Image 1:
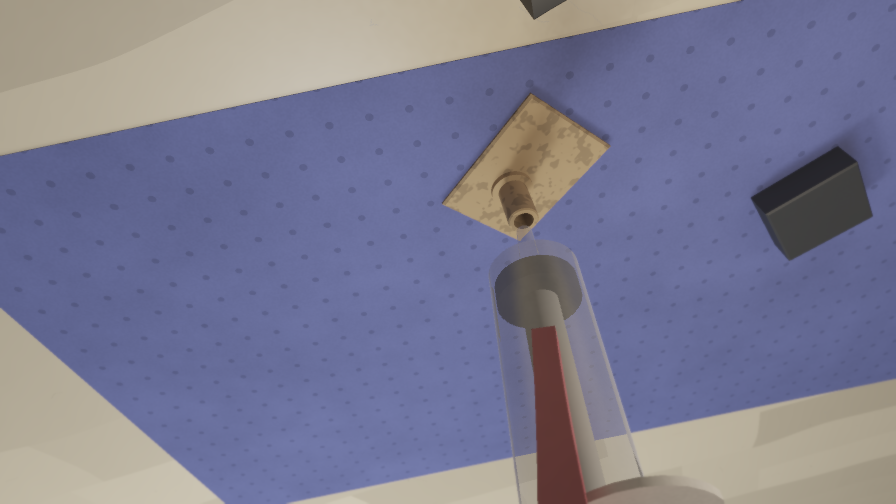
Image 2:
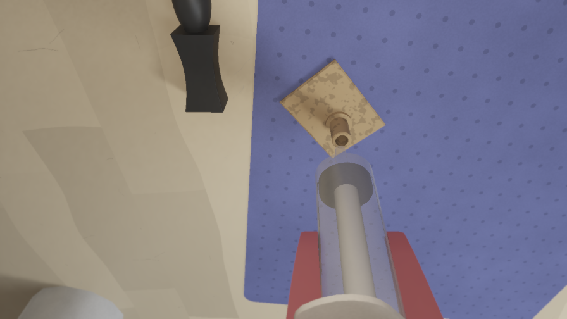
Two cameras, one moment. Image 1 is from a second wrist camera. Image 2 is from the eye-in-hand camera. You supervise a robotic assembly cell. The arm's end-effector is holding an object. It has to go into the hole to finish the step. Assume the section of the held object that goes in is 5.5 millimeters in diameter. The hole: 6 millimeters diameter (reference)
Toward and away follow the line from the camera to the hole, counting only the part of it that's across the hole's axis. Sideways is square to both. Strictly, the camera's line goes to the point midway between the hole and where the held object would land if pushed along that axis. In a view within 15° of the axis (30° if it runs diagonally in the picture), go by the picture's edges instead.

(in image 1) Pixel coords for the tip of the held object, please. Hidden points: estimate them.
[523, 231]
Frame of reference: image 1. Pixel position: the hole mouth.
[523, 221]
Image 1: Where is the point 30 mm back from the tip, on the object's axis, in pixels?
[542, 313]
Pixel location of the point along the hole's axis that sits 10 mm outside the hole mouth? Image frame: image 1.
[532, 243]
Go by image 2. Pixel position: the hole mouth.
[341, 140]
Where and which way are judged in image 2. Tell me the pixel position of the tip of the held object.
[340, 149]
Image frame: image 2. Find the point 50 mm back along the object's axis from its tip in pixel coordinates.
[352, 243]
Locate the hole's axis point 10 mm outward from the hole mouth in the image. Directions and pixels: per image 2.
[344, 153]
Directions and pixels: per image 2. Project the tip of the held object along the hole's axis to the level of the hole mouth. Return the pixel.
[338, 142]
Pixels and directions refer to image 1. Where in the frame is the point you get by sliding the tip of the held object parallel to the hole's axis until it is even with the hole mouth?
[519, 219]
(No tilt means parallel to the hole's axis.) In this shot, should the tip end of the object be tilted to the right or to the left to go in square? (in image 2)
It should be tilted to the left.
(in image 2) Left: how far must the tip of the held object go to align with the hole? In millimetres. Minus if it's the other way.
-1.5
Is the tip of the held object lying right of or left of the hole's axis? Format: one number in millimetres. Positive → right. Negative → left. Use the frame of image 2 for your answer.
-1.5
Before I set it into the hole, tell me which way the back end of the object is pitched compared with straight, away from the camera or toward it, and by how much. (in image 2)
Away from the camera by 5°
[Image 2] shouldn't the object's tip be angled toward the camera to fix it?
no
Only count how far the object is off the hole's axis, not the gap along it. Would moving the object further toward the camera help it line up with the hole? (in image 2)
Yes
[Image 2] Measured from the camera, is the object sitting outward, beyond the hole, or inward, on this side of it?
Outward
